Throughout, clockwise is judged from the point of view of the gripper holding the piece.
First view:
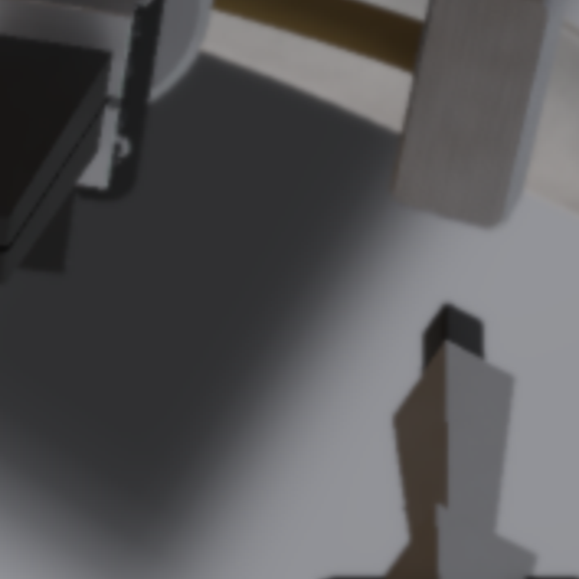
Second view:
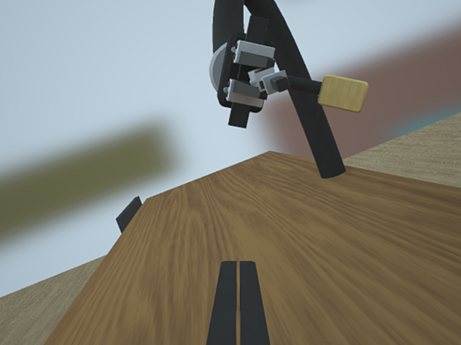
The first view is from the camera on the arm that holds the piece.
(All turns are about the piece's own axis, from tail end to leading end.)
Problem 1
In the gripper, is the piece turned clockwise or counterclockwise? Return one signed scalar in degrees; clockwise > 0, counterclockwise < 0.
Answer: 32
